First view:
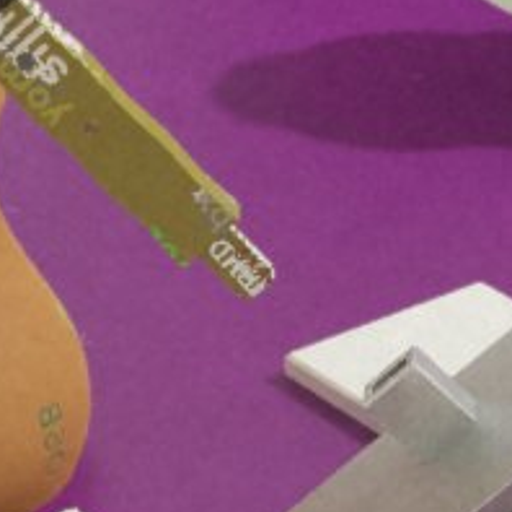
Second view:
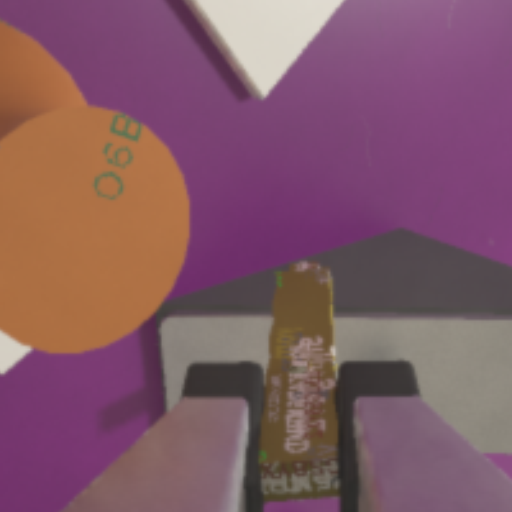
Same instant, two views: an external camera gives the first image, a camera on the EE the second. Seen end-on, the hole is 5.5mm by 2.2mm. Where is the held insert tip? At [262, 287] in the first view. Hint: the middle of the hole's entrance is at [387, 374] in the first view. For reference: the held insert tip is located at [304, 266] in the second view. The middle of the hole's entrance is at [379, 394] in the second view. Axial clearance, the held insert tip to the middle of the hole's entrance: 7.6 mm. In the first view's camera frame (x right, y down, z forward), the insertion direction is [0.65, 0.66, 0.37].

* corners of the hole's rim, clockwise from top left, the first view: [370, 384], [405, 355], [405, 364], [369, 394]
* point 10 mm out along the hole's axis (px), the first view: [326, 317]
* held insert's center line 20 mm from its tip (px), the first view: [150, 175]
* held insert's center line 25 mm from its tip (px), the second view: [303, 322]
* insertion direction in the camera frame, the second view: [0.04, -0.49, 0.87]
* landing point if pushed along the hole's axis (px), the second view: [306, 251]
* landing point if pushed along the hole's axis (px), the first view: [305, 326]
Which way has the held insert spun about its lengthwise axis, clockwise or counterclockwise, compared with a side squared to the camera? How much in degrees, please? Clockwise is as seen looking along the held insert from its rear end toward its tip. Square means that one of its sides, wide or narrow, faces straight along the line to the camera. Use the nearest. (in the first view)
Hard to tell from this view: somewhere between 26° clockwise and 3° counterclockwise. I'd look again from closer, or from another side.
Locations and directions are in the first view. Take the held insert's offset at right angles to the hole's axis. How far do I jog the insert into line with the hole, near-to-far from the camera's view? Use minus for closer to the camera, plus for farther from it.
-34.3 mm
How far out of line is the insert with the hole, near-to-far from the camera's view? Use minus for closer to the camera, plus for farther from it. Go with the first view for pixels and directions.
+34.3 mm
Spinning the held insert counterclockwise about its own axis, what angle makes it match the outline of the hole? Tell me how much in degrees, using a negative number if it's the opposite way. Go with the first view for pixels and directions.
-5
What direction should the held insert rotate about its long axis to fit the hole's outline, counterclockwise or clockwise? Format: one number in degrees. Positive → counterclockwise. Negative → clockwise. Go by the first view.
-5
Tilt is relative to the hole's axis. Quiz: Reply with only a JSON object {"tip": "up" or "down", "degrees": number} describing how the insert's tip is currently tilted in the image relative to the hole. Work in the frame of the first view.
{"tip": "down", "degrees": 2}
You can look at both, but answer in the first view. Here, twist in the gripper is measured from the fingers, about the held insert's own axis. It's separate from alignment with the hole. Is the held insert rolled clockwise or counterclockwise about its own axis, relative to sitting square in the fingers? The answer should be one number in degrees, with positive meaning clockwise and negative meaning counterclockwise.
-5
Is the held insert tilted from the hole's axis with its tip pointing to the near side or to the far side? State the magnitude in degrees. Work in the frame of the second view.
1° to the far side
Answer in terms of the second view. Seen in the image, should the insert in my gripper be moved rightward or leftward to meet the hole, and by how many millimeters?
Rightward, 14.3 mm
